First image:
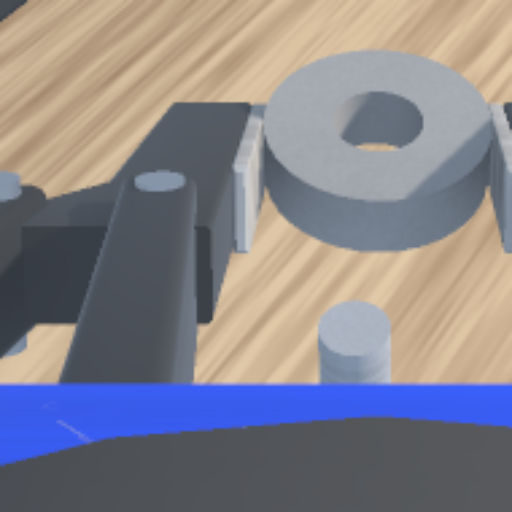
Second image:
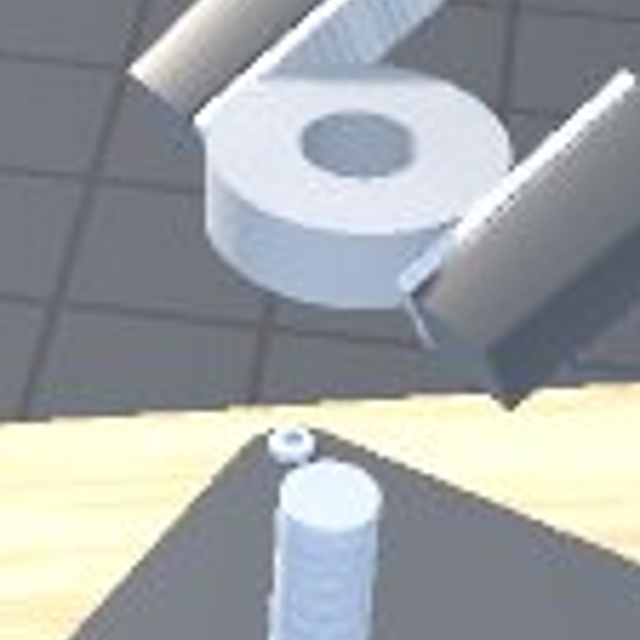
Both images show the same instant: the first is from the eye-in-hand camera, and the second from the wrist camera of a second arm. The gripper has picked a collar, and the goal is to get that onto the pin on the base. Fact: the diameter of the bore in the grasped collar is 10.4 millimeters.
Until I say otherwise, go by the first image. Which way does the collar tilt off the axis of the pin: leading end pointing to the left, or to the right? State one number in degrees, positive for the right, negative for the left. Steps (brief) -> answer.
Leading end at (376, 173)
10 mm back along its center line: (378, 107)
If it were straight, that would be at (376, 107)
The difference has a component of 2.3 px to the right
At about 8.8 px/mm, that's 2.3 / 8.8 = 0.3 mm
Its top leans asin(0.3 / 10) = 2° that way, so its leading end points to the left
=> -2
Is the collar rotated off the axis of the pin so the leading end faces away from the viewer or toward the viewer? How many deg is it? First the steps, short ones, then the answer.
Leading end at (376, 173)
10 mm back along its center line: (378, 107)
If it were straight, that would be at (376, 107)
The difference has a component of 0.6 px toward the viewer
At about 5.65 px/mm, that's 0.6 / 5.65 = 0.1 mm
Its top leans asin(0.1 / 10) = 1° that way, so its leading end points away from the viewer
=> away, 1°
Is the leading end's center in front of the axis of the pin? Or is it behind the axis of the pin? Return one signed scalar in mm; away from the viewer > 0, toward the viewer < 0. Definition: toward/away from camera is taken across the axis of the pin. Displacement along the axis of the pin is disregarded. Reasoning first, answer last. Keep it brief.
The first image: leading end at (376, 173), pin at (354, 327)
The second image: leading end at (353, 220), pin at (330, 495)
Let g be the gap along the axis, d the offset away from the first image's camera, and s the offset to the right in the first image
s ≈ 2.8 mm
In the first image it looks 17.6 mm out along the axis: 0.67 g + 0.74 d - 0.01 s = 17.6
In the second image it looks 24.1 mm out along the axis: 0.73 g - 0.46 d + 0.5 s = 24.1
Solving: g = 29.4 mm, d = -2.8 mm
=> -2.8
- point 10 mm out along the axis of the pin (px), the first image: (353, 273)
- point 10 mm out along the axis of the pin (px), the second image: (336, 414)
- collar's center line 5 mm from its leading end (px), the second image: (356, 173)
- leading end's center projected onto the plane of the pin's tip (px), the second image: (333, 466)
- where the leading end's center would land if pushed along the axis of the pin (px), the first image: (376, 343)
